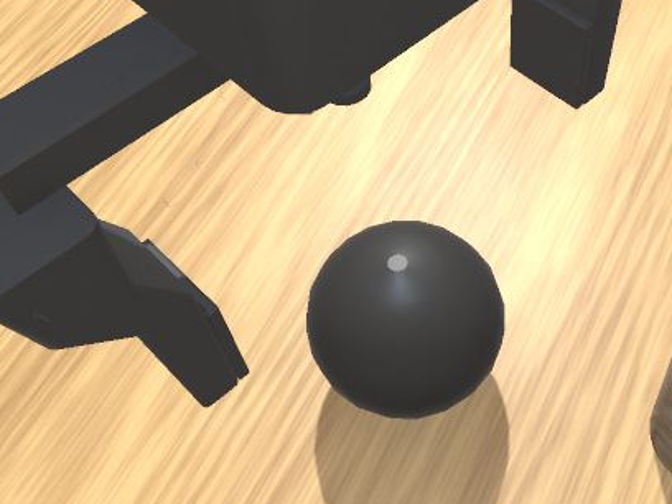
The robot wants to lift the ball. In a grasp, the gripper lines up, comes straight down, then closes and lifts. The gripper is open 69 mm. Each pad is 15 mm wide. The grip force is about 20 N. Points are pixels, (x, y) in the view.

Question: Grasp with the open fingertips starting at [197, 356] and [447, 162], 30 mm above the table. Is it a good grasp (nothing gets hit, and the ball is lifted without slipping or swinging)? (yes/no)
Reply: no
